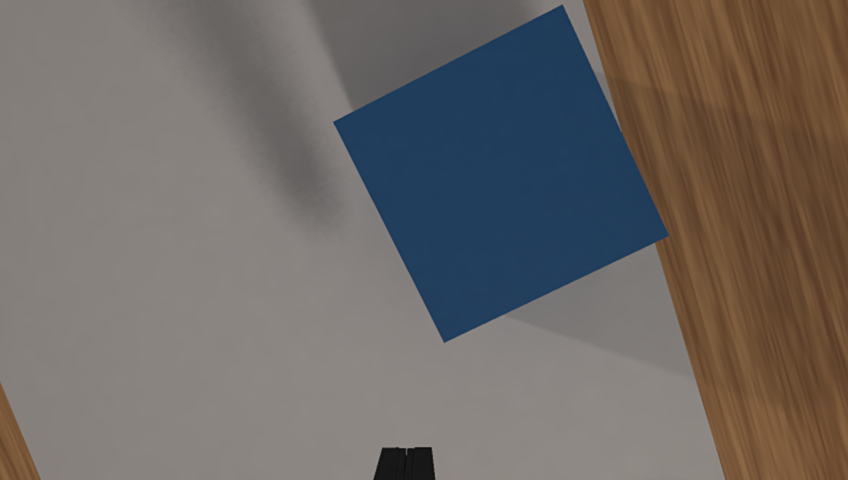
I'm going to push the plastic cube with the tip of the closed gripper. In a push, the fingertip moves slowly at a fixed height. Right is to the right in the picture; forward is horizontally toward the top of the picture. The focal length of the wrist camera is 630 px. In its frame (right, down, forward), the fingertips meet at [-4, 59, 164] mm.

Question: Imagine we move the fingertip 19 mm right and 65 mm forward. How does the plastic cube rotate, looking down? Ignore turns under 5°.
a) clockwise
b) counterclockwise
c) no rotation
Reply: c

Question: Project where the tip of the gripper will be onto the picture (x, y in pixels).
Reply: [482, 218]

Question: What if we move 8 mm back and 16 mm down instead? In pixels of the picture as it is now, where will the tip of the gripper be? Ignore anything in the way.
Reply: [410, 467]

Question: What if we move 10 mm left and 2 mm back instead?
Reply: [369, 472]

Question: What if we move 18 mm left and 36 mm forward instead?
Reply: [338, 332]

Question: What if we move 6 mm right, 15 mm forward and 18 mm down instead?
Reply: [433, 389]

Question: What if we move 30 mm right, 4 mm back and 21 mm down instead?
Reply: [514, 448]
